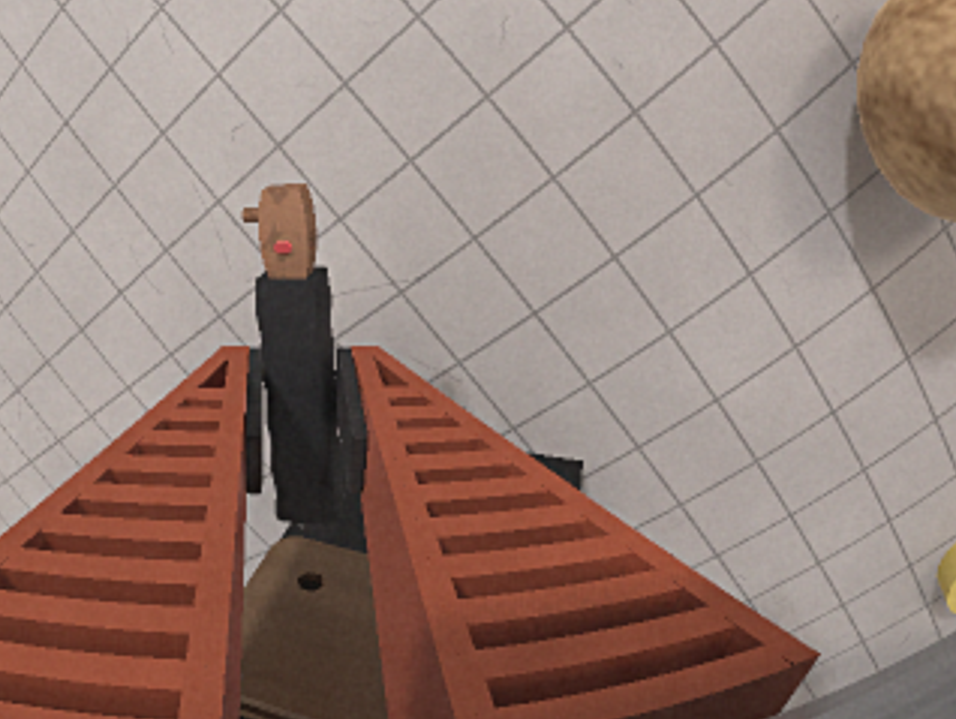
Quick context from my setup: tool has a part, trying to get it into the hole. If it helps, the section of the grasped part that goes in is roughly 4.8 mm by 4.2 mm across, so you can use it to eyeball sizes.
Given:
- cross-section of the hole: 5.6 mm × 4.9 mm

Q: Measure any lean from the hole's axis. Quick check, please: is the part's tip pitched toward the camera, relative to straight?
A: Yes

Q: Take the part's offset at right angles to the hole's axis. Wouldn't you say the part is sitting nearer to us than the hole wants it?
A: No

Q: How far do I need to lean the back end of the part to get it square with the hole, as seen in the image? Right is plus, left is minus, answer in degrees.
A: 6°

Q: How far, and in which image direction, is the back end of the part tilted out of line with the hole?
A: 6° to the left
